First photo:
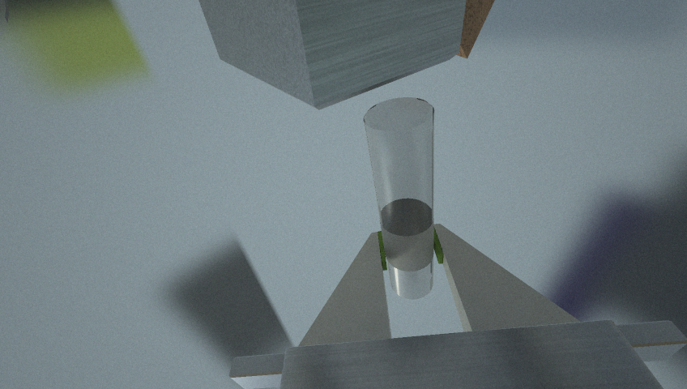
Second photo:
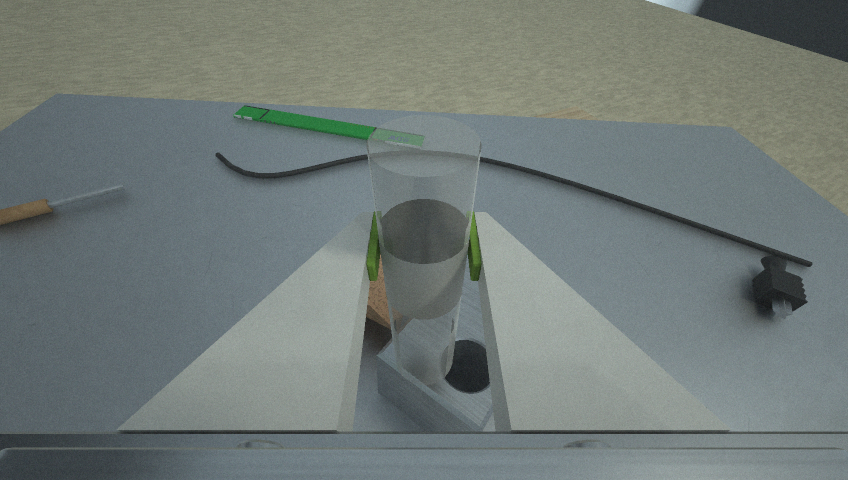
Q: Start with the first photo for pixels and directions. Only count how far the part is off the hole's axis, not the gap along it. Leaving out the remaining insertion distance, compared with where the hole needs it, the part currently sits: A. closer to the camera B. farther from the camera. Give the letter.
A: A
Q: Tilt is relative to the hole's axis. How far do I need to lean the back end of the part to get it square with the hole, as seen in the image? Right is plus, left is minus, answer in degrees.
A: -5°
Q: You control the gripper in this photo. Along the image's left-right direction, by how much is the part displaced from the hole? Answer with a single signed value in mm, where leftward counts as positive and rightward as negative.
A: -17.9 mm
